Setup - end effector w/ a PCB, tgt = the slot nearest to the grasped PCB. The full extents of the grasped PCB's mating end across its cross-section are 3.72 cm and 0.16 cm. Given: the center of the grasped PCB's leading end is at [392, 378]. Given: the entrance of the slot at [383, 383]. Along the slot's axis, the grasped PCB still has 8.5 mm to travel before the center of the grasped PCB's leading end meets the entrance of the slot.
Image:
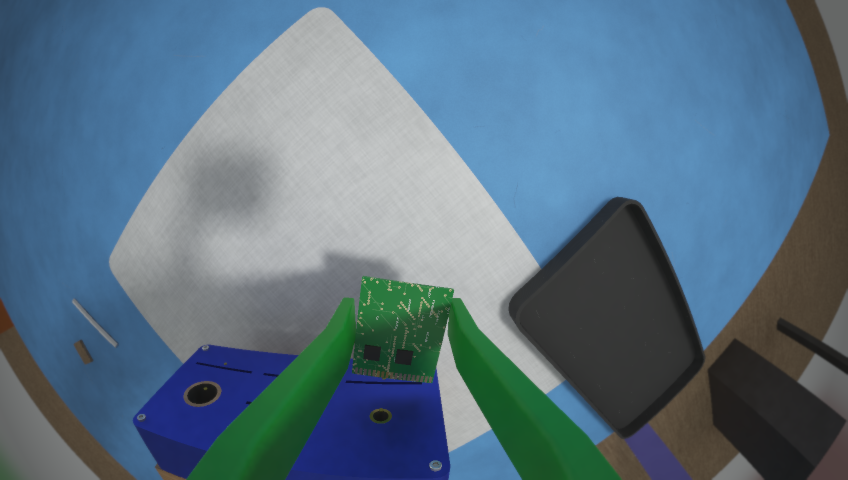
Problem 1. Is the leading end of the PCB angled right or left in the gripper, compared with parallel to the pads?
Left
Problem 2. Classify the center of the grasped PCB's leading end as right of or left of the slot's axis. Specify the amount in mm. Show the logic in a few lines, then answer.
Leading end at [392, 378], slot at [383, 383]
Gap along the axis ≈ 8.5 mm
Pushed straight in, it lands at [392, 392]
Its miss has a component of 8.6 px right
Scale that way ≈ 2.08 px/mm
Offset = 8.6 / 2.08 = 4.1 mm
So: 4.1 mm right
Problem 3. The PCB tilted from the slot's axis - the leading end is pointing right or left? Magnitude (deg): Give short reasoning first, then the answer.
Leading end at [392, 378]
30 mm back along its center line: [401, 322]
If it were straight, that would be at [391, 321]
The difference has a component of 10.8 px right
At about 2.39 px/mm, that's 10.8 / 2.39 = 4.5 mm
Its rear end leans asin(4.5 / 30) = 9° that way, so its leading end points left
So: 9° left
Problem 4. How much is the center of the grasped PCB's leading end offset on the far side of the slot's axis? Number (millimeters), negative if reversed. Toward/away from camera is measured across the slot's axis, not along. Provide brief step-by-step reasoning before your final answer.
Leading end at [392, 378], slot at [383, 383]
Gap along the axis ≈ 8.5 mm
Pushed straight in, it lands at [392, 392]
Its miss has a component of 9.1 px closer to the camera
Scale that way ≈ 1.28 px/mm
Offset = 9.1 / 1.28 = 7.1 mm
So: -7.1
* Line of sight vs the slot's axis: 51°
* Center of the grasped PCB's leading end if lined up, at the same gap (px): [383, 369]
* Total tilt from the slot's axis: 9°
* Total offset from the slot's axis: 8.2 mm
